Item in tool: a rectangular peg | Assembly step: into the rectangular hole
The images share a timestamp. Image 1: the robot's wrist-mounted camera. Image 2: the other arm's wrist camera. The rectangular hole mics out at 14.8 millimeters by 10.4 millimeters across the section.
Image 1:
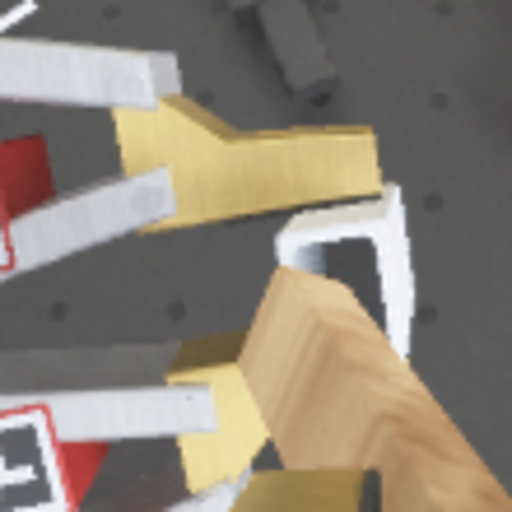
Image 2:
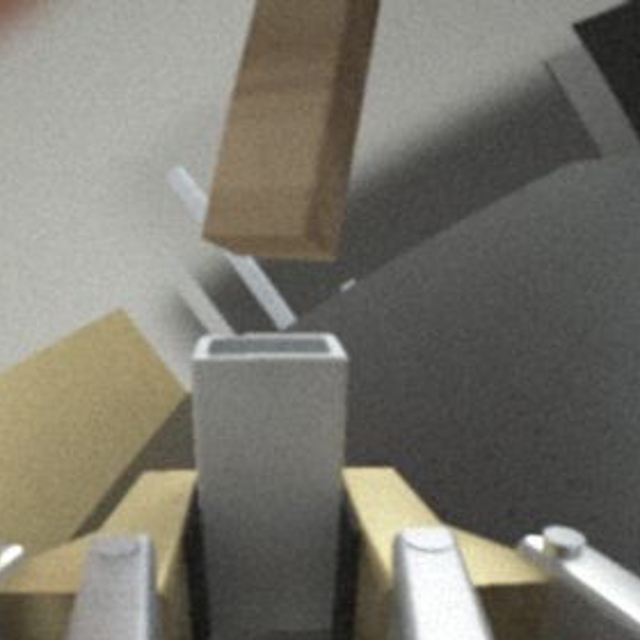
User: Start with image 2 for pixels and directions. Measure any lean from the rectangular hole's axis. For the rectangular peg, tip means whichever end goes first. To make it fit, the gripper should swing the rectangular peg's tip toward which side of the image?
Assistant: Right
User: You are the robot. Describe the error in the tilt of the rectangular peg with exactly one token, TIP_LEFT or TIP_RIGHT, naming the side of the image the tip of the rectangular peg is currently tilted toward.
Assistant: TIP_LEFT
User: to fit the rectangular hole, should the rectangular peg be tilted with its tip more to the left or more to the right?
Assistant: right
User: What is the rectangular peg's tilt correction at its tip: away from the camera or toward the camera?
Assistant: The tip needs 18° away from the camera.
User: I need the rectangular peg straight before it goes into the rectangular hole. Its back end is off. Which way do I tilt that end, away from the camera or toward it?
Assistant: Toward the camera.
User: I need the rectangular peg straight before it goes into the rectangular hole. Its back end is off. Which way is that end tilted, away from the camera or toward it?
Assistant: Away from the camera.
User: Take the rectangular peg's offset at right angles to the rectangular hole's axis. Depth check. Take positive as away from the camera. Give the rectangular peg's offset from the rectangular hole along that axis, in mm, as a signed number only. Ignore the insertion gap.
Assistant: -4.6
